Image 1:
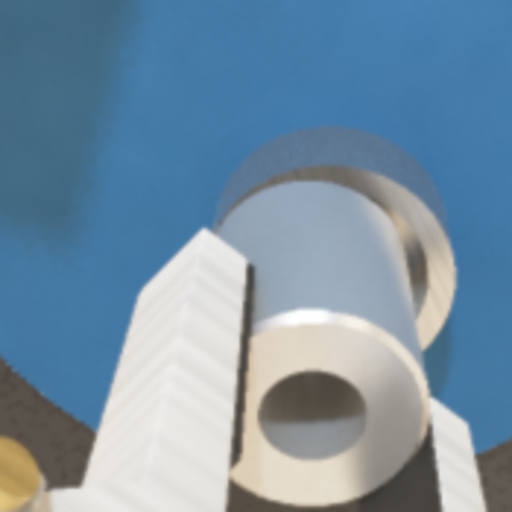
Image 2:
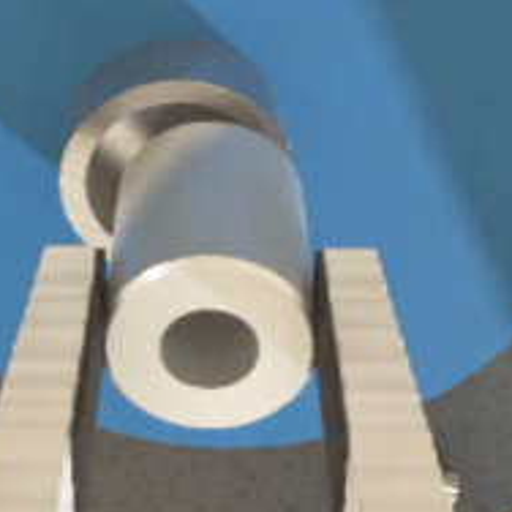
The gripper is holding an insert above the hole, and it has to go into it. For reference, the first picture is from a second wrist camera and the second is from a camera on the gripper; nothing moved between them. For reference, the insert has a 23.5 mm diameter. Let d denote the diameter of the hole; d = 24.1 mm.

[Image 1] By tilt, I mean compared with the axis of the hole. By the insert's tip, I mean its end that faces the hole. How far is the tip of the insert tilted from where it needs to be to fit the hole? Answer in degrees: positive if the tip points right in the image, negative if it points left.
-3°

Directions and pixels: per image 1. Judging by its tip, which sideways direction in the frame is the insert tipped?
Left

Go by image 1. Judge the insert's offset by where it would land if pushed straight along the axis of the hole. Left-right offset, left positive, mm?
2.7 mm

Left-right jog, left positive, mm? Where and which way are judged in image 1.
-2.7 mm

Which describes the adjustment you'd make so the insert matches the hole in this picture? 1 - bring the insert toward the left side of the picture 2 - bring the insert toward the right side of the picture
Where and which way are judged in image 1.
2

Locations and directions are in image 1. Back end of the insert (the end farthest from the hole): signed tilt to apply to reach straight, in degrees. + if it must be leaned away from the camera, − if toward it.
-2°

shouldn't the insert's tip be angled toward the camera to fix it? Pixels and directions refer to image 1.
no

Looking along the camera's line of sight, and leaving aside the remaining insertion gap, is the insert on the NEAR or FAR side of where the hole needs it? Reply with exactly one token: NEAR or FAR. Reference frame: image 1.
NEAR

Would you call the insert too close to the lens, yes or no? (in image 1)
Yes

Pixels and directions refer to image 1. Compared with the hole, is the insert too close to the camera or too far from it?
Too close
